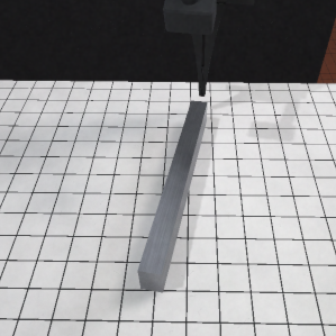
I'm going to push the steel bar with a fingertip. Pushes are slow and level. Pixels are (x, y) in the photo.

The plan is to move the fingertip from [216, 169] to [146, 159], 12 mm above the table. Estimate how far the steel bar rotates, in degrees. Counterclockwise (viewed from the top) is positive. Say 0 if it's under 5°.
27
